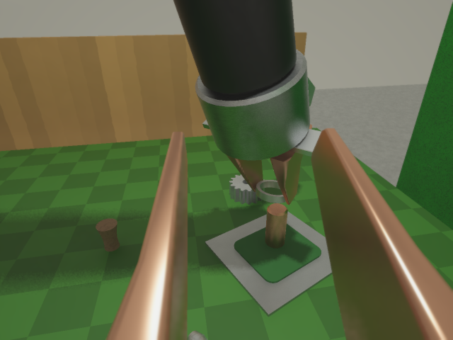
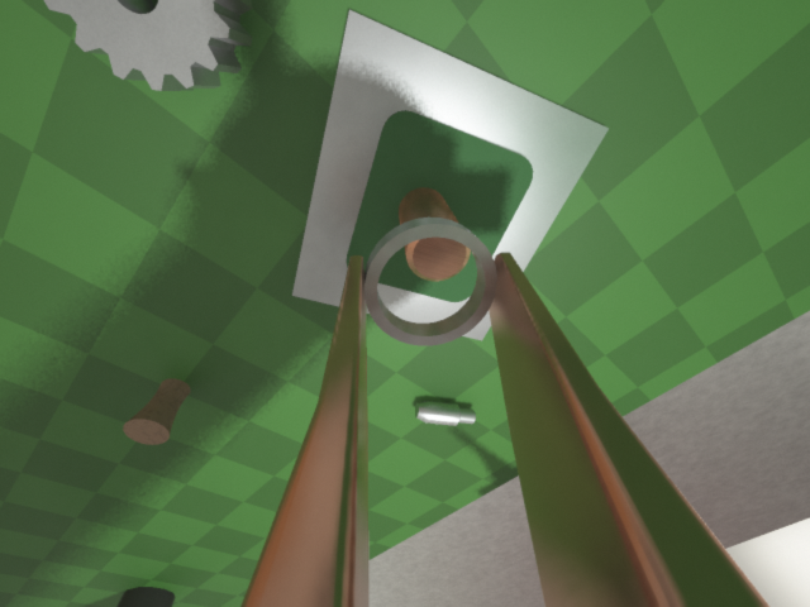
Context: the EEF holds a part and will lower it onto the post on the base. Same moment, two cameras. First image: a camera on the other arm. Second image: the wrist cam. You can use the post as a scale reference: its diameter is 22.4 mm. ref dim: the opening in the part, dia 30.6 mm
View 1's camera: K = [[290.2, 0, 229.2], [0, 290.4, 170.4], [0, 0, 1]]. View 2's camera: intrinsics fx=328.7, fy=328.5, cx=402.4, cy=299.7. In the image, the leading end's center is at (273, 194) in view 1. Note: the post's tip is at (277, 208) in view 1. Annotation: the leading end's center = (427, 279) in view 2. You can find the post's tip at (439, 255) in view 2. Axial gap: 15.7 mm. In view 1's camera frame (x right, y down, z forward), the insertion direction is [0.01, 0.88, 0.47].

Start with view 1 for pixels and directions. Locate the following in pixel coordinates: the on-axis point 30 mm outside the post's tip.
(279, 184)
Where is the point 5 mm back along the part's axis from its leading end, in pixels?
(273, 190)
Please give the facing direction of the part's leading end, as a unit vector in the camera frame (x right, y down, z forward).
[-0.08, 0.91, 0.42]
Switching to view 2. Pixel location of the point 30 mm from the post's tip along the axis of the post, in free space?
(458, 303)
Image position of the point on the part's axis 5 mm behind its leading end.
(430, 286)
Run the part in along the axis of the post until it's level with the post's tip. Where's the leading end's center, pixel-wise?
(421, 257)
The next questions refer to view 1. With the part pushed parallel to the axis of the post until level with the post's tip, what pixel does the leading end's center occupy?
(272, 206)
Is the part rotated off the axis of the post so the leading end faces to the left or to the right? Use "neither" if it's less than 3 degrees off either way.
Left
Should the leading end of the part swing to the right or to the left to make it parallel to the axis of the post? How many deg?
4 degrees right
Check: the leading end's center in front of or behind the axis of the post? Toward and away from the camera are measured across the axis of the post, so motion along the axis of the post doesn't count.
Behind
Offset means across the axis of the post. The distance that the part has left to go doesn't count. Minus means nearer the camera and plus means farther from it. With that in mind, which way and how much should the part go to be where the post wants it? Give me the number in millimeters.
-2 mm
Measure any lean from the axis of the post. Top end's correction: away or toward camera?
toward
